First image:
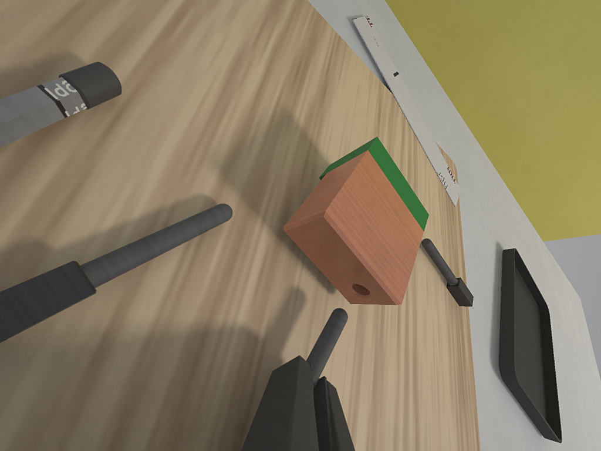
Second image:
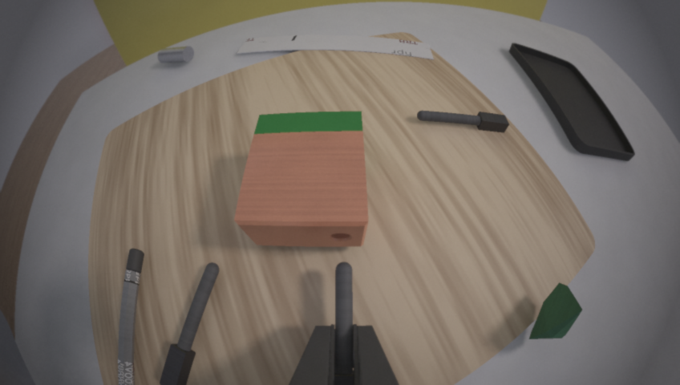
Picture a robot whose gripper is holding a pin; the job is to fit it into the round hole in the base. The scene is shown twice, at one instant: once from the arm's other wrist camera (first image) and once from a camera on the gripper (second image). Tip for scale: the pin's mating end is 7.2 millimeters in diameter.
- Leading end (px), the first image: [343, 309]
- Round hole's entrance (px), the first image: [360, 291]
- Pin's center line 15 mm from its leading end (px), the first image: [327, 340]
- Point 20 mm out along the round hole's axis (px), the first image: [342, 332]
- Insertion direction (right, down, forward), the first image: [0.49, -0.65, 0.58]
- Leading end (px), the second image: [343, 262]
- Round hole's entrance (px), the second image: [340, 237]
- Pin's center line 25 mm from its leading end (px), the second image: [343, 320]
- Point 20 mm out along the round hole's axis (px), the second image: [340, 284]
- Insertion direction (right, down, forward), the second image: [0.00, -0.87, 0.50]
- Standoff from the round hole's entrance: 8.9 mm
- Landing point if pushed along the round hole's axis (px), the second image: [343, 242]
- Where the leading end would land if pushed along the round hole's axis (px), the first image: [350, 293]

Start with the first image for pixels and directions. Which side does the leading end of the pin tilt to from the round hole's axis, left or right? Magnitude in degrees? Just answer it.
2 degrees right

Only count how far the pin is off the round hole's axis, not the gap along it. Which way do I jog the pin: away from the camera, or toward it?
toward

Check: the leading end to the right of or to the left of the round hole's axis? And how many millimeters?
3.4 mm left
